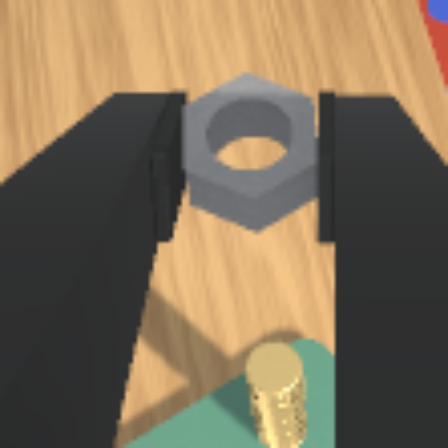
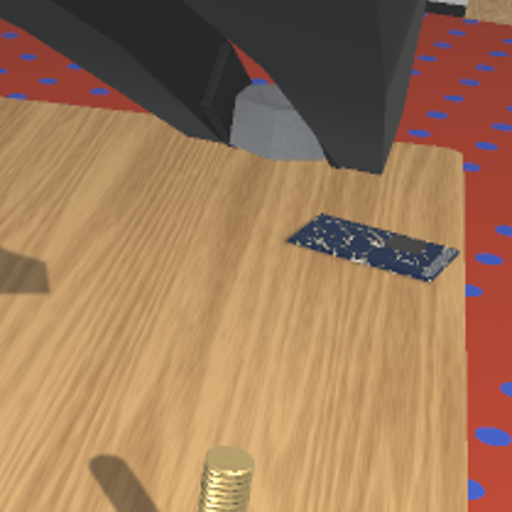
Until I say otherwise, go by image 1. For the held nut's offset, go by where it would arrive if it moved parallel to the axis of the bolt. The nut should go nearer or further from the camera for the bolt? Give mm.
Nearer, 3.4 mm.
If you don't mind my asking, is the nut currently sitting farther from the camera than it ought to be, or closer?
farther
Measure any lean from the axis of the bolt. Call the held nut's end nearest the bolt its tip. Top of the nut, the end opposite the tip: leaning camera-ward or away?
Away
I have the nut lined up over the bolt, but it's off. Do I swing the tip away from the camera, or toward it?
Away from the camera.
